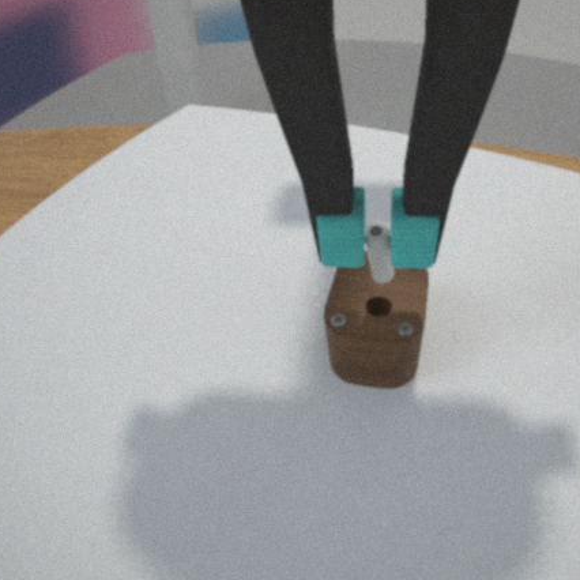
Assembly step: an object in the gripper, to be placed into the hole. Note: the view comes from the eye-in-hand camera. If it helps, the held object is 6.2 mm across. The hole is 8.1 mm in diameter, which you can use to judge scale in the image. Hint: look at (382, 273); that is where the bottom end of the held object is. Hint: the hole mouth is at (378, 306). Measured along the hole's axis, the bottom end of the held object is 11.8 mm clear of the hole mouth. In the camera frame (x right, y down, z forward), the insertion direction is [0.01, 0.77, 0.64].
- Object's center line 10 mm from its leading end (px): (379, 253)
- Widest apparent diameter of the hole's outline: 27 px
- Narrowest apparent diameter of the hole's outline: 20 px
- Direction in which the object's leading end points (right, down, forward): [0.11, 0.59, 0.80]
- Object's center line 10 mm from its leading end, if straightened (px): (383, 247)
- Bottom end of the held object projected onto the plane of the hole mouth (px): (382, 301)
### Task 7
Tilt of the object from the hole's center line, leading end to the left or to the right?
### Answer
Right
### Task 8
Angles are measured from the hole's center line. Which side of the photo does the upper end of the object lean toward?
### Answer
The left.
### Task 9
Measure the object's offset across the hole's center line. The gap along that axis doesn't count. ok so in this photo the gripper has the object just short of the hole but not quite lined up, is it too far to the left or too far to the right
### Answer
too far to the right
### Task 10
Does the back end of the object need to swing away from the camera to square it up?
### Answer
Yes
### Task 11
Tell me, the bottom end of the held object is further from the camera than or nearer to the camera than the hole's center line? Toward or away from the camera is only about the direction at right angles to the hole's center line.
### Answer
Further
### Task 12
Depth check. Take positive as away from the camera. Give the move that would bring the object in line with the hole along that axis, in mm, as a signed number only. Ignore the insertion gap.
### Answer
-2.1
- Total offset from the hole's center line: 2.3 mm
